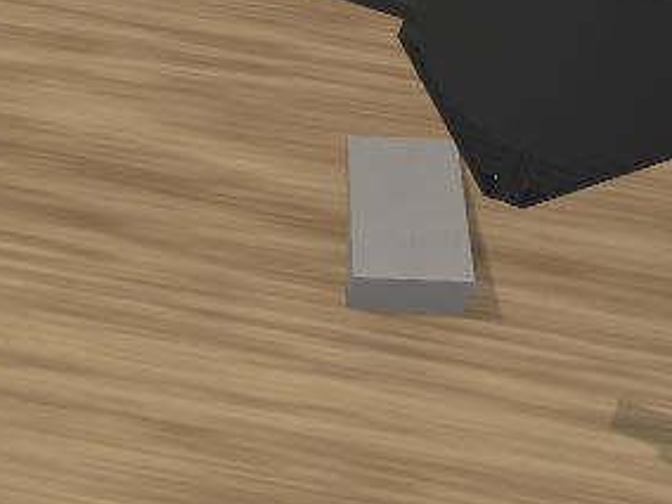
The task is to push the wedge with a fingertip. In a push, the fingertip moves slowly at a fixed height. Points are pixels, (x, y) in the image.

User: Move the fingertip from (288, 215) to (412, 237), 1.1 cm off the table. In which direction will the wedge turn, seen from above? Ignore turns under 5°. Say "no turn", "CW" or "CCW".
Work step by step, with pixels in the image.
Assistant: In the image, it goes mostly right.
The center of mass is at (405, 235).
The push's line passes through the center of mass.
Pushing right, through the center of mass, slides it with almost no turn.
Answer: no turn
